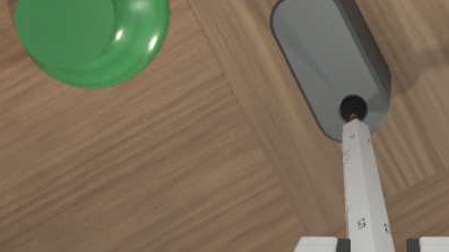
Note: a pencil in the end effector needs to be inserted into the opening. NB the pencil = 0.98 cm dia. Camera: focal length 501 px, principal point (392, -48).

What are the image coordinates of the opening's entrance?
(352, 109)
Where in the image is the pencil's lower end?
(352, 115)
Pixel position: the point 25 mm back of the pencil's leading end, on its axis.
(355, 137)
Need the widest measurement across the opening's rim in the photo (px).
28 px
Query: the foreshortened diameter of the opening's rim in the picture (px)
27 px
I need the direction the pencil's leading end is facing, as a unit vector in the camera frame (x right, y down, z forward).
[-0.12, 0.03, 0.99]
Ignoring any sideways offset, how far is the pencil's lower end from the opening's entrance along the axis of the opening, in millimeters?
6 mm
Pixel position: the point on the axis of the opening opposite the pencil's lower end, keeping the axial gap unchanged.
(351, 114)
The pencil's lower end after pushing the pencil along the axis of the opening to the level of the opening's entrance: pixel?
(354, 110)
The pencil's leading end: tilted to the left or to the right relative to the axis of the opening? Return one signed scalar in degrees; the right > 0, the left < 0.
-7.4
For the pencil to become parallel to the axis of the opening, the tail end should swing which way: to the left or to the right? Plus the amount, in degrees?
Left, 7.4°
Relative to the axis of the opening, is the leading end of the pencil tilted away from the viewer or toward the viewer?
Away
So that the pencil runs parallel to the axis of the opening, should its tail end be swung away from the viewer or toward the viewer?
Away
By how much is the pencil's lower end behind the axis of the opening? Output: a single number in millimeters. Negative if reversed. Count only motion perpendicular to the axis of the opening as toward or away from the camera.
0
